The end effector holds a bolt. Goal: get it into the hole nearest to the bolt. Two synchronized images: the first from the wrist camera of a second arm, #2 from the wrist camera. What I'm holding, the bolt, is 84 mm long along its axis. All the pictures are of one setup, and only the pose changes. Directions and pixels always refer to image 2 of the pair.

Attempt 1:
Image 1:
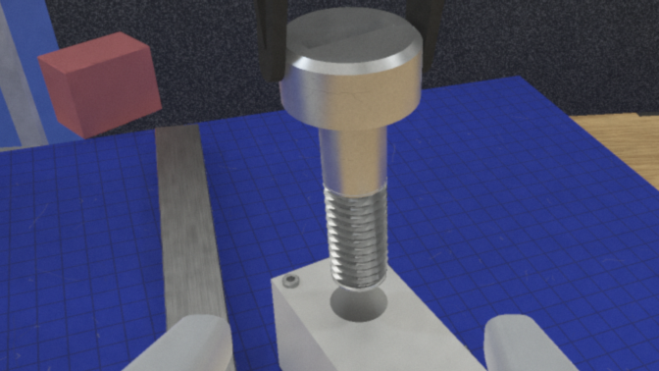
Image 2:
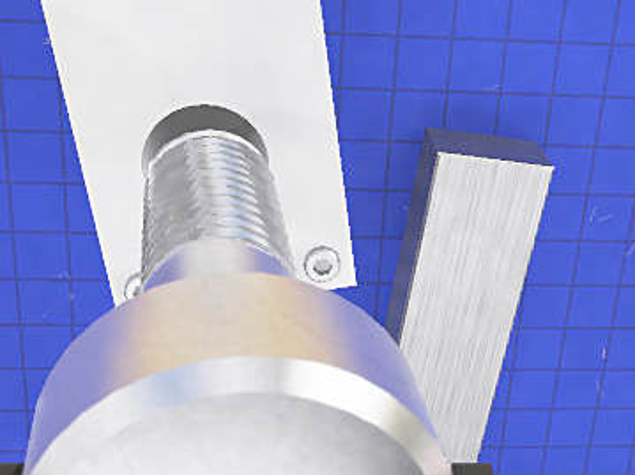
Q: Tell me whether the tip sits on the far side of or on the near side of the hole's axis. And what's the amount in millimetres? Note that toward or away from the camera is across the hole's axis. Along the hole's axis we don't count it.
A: 2.4 mm to the near side
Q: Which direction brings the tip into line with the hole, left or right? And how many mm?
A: 0.9 mm left
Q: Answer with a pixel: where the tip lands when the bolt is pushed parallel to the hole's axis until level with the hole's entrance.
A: (211, 152)

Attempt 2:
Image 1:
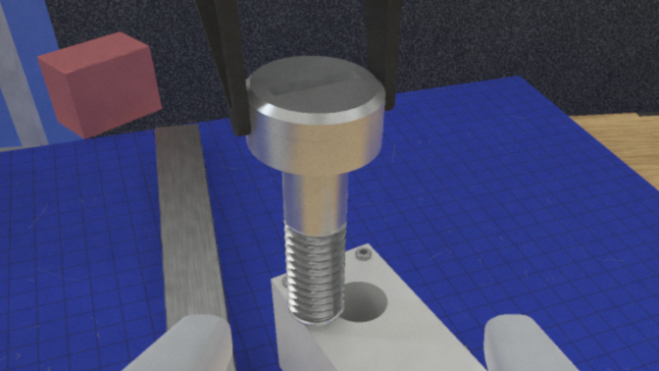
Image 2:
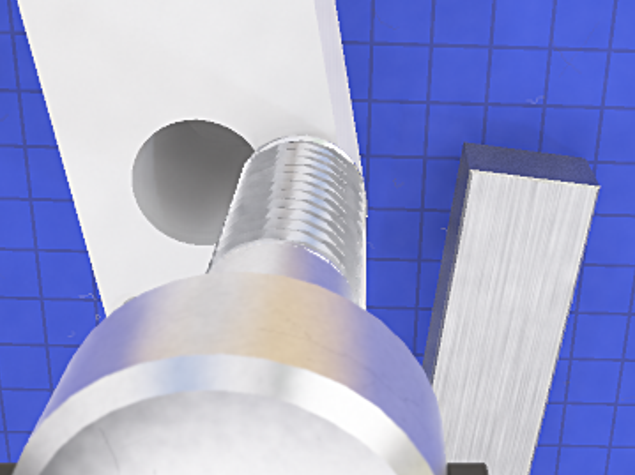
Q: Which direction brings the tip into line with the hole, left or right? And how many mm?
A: 15.7 mm left
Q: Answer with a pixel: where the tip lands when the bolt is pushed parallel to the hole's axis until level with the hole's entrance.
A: (303, 187)

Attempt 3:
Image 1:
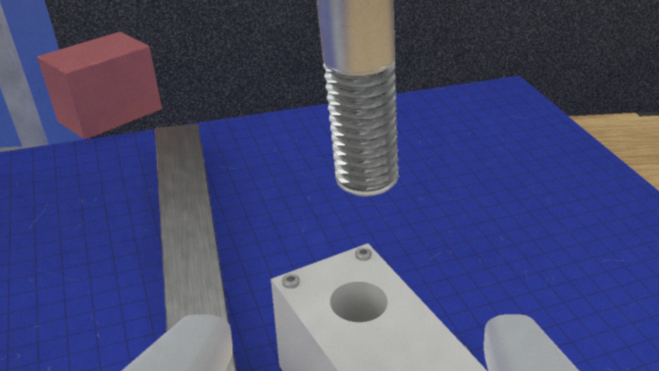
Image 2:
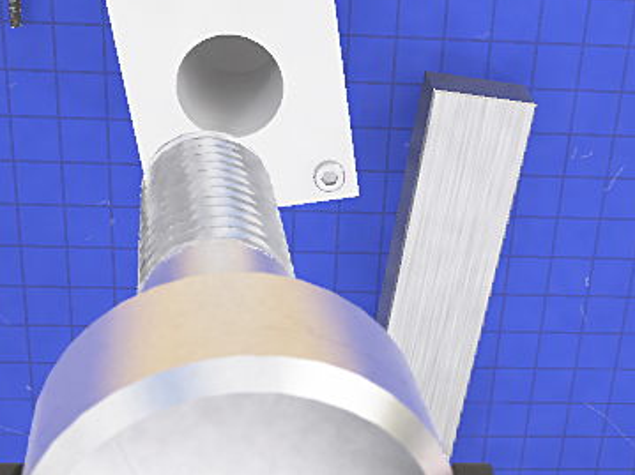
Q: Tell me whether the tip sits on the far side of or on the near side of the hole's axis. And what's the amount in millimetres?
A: 0.7 mm to the far side
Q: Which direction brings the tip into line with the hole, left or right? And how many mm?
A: 1.9 mm right
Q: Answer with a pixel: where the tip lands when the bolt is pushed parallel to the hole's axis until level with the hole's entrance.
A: (220, 89)

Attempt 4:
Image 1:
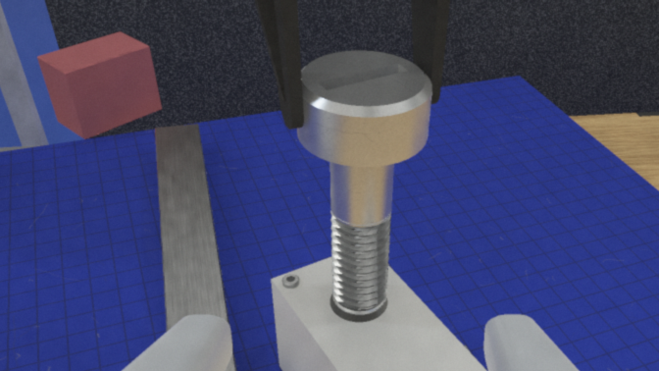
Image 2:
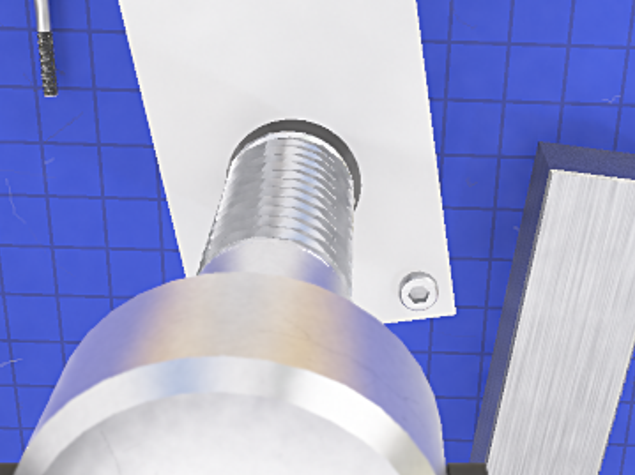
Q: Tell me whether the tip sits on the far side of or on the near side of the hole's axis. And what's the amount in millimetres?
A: 0.1 mm to the far side
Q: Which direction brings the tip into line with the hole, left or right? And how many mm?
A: 0.2 mm right
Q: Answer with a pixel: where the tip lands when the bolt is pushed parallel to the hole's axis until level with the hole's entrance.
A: (291, 184)

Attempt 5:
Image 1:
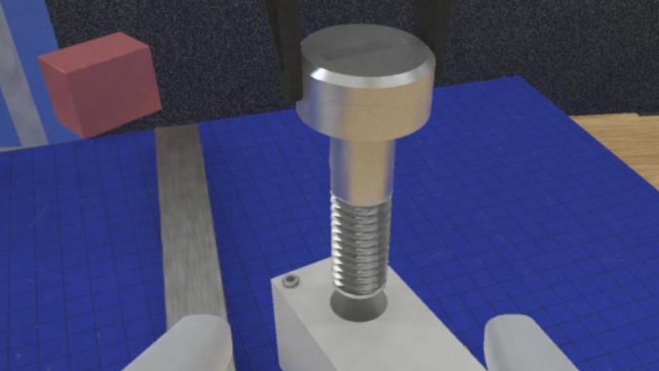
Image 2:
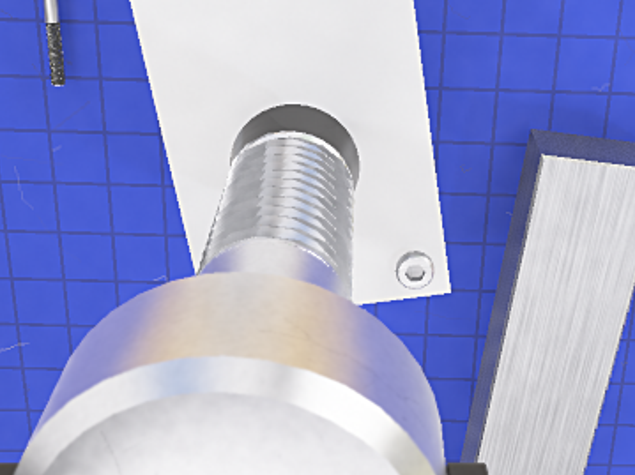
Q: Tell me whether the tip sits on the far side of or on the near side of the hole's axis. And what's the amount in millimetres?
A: 0.0 mm
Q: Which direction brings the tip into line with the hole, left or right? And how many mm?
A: 0.0 mm
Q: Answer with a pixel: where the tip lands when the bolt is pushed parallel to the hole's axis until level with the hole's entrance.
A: (294, 166)
